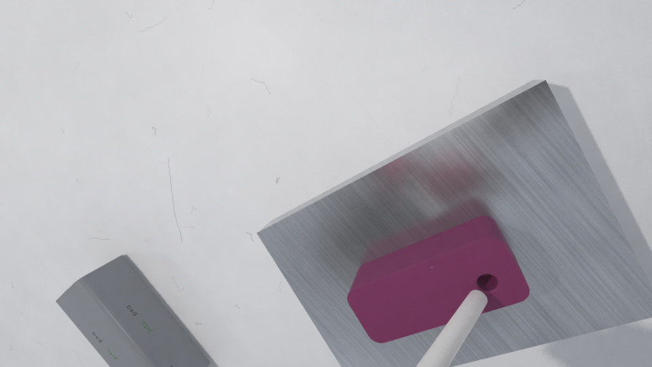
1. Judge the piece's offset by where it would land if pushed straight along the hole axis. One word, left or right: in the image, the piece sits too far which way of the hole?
left

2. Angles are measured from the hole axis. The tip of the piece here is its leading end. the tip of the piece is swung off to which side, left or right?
right

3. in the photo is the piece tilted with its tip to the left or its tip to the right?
right

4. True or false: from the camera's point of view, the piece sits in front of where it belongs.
False

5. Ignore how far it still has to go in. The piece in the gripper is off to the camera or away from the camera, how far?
Away from the camera, 3.9 mm.

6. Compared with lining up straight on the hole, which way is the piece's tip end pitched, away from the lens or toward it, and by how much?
Away from the lens, 8°
